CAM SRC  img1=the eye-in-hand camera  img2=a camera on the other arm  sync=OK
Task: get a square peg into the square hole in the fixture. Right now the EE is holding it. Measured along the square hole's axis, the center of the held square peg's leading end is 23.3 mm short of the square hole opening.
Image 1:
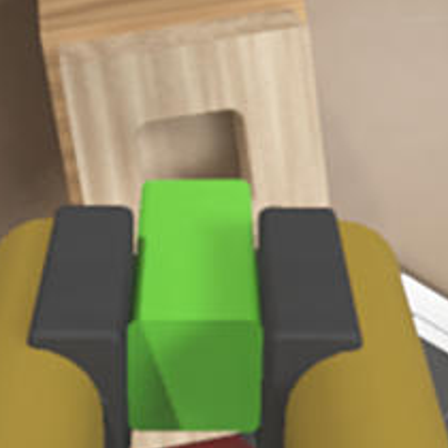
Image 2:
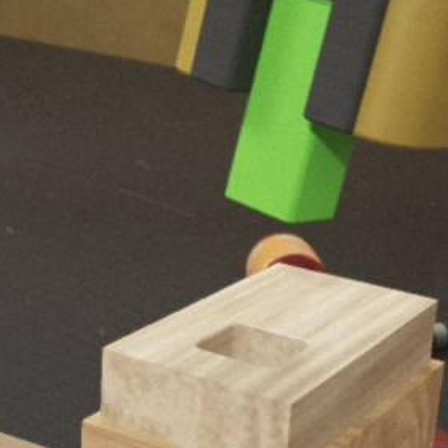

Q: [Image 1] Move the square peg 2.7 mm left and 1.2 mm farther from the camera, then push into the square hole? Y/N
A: No. That move goes the wrong way. Tilt the square peg's back end 9 degrees right and 4 degrees closer to the camera, pivoting on its leading end. Turn it 8 degrees counterclockwise, as seen from its back end. Move the square peg 2.7 mm right and 1.2 mm farther from the camera. Then push it straight in.
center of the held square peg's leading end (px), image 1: (195, 229)
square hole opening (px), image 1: (195, 167)
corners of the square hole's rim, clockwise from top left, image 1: (134, 126), (241, 107), (255, 208), (151, 226)
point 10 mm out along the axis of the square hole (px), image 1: (205, 192)
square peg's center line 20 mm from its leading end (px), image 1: (194, 319)
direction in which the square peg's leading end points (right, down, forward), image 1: [-0.01, -0.39, 0.92]
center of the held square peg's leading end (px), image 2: (279, 206)
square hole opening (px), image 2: (254, 343)
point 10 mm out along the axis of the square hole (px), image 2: (258, 284)
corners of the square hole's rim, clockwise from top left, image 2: (191, 346), (237, 321), (314, 341), (272, 368)
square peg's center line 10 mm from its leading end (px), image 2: (296, 142)
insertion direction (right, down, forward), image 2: [-0.06, 0.94, 0.32]
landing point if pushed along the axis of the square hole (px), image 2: (267, 349)
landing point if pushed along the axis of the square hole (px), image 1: (174, 166)

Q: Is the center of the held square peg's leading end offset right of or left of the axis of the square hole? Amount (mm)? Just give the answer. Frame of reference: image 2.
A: 2.2 mm right

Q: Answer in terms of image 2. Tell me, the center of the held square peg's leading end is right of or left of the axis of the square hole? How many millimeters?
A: 2.2 mm right

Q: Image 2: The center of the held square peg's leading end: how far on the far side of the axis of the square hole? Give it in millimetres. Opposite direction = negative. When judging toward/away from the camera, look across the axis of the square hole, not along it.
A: -1.9

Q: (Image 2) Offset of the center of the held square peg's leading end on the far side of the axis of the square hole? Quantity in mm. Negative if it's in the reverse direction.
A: -1.9
